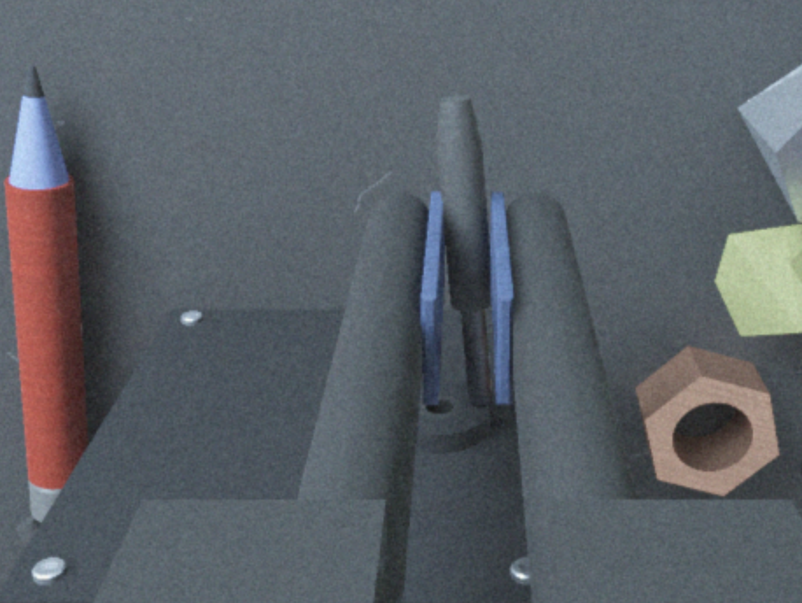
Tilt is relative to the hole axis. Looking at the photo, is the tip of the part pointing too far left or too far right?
It's pointing too far right.
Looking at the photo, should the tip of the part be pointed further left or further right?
It should be pointed further left.
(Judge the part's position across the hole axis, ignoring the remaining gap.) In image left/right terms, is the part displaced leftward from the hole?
No
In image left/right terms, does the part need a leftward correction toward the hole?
Yes
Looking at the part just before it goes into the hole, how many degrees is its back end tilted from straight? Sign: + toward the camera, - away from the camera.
-3°
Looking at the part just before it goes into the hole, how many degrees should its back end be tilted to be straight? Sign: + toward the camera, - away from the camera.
+3°
